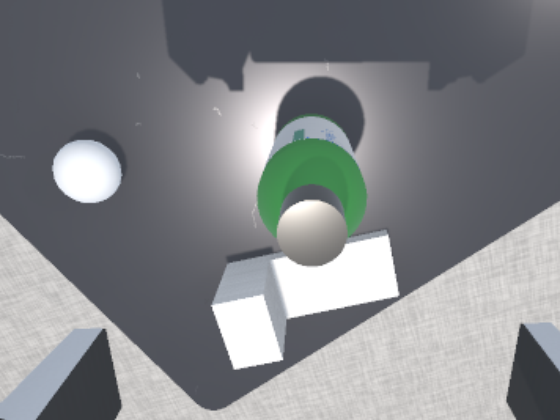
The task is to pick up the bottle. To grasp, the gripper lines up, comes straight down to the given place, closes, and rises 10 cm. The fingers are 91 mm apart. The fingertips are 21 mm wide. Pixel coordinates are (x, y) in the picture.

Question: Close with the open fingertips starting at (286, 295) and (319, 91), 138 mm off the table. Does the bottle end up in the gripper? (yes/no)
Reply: yes
